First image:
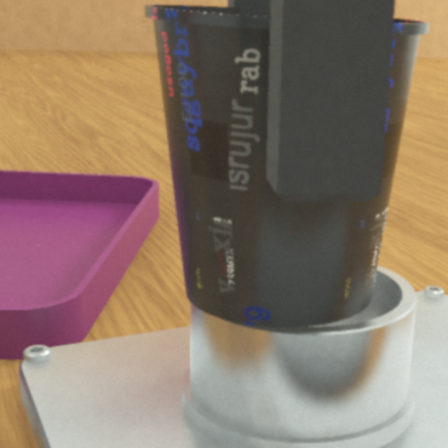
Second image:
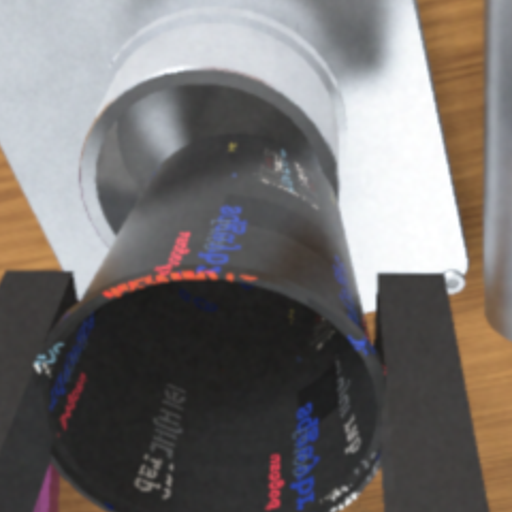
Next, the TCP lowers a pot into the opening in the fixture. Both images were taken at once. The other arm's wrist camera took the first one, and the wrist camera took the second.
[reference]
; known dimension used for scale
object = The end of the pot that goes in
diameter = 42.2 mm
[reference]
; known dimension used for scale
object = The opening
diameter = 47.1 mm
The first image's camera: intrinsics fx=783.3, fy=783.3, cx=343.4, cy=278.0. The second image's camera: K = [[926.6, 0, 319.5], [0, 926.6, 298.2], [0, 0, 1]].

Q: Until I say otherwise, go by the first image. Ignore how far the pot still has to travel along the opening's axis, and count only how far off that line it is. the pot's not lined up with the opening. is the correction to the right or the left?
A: to the right
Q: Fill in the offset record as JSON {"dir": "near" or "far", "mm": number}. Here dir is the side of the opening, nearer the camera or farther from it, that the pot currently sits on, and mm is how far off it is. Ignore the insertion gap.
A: {"dir": "near", "mm": 7.5}
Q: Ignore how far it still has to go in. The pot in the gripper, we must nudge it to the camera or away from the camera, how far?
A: Away from the camera, 7.5 mm.
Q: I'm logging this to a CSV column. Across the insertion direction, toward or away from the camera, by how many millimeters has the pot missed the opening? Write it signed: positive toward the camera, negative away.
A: 7.5
